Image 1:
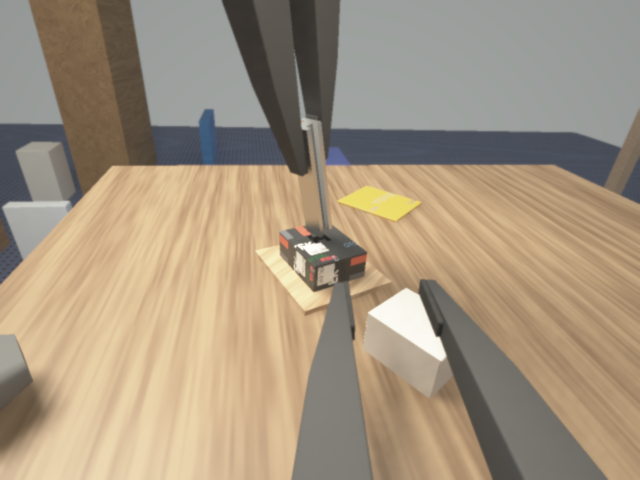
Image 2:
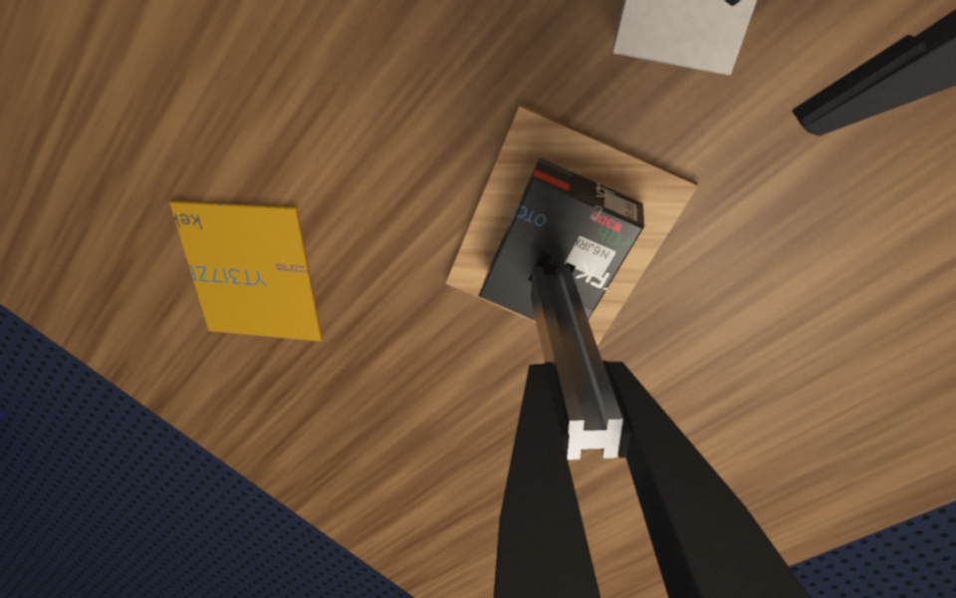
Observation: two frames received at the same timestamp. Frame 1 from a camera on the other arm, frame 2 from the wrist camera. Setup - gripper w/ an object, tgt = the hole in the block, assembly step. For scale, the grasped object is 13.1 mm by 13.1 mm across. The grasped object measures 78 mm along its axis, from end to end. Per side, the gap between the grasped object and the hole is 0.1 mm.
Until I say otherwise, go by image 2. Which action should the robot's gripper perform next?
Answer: Tilt the object's tail end 14° left, pivoting on its tip. Roll it 21° clockwise, as seen from its tail end. Then slide it straight in.
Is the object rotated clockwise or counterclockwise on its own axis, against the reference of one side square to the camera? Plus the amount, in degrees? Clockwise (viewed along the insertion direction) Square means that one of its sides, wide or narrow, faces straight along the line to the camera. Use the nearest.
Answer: 16° clockwise
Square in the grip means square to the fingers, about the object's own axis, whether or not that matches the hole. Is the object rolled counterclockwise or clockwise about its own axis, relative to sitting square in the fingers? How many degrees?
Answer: 0°
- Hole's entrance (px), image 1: [319, 237]
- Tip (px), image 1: [319, 229]
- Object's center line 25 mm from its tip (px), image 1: [315, 200]
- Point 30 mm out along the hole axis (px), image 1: [321, 199]
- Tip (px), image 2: [549, 282]
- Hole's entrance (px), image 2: [551, 273]
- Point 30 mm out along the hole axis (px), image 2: [542, 317]
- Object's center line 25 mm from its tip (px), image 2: [560, 321]
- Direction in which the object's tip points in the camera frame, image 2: [-0.05, -0.53, 0.85]
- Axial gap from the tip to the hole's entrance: 6.9 mm
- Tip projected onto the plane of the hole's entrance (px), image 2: [551, 273]
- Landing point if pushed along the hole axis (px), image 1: [319, 237]
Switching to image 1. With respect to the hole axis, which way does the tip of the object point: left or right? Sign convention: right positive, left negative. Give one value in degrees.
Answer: 8
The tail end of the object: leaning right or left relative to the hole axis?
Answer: Left
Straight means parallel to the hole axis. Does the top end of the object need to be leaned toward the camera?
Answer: No
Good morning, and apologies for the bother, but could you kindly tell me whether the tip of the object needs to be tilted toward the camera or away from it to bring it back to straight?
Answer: Toward
